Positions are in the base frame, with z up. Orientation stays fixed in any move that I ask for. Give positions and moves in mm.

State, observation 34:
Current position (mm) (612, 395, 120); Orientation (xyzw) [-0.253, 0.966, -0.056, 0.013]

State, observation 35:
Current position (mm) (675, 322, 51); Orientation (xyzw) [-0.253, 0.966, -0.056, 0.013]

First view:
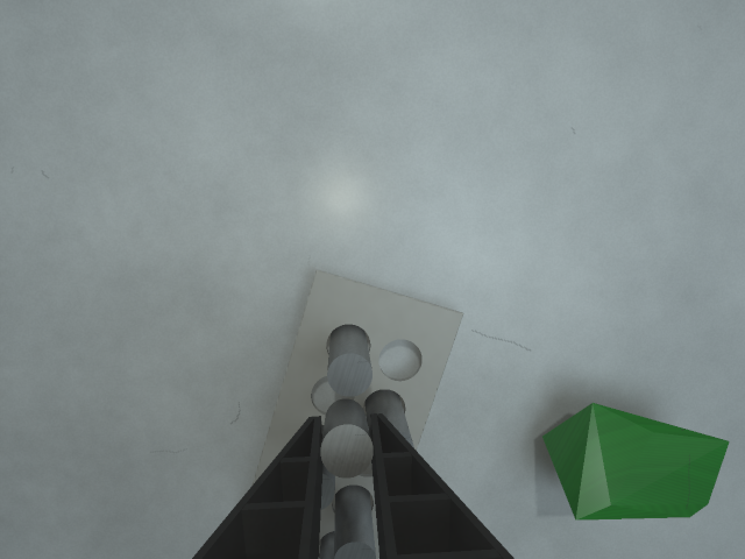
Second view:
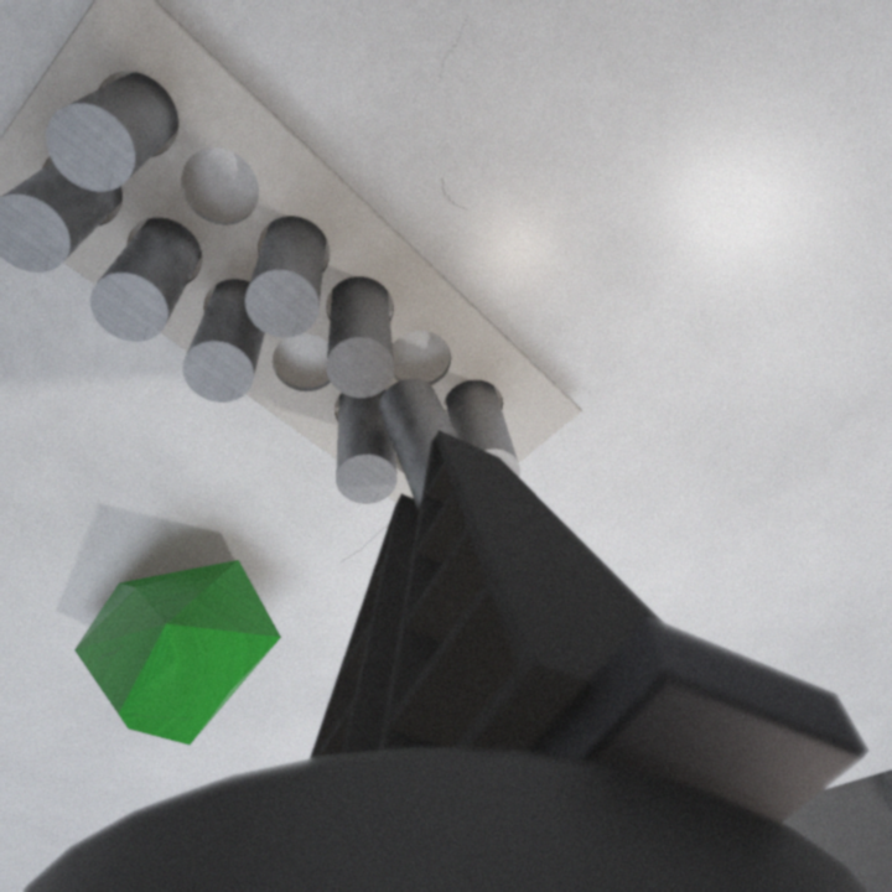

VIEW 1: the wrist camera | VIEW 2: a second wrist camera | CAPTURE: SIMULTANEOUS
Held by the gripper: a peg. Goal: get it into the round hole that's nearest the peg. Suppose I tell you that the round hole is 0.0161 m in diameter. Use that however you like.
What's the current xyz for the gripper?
(675, 322, 51)
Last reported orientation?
[-0.253, 0.966, -0.056, 0.013]
